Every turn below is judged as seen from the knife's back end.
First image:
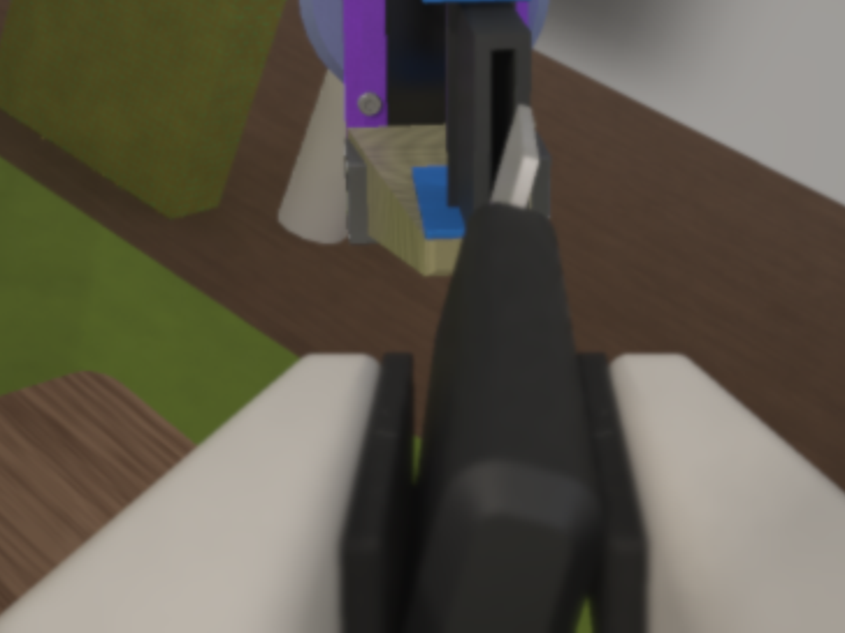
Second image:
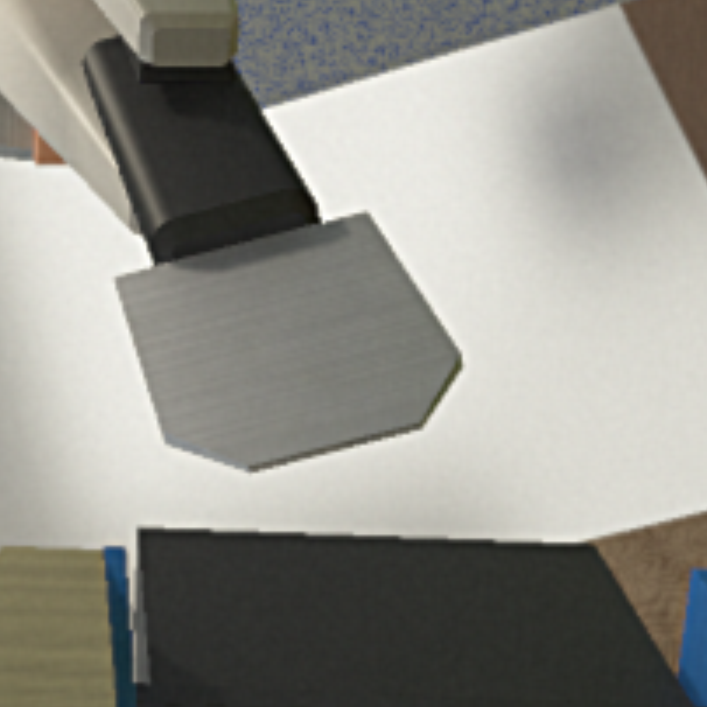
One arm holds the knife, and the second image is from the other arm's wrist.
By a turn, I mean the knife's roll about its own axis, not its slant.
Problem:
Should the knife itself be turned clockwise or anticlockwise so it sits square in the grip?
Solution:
Anticlockwise
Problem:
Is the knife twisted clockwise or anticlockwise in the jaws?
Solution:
Clockwise
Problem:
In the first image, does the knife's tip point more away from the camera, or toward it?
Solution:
Away
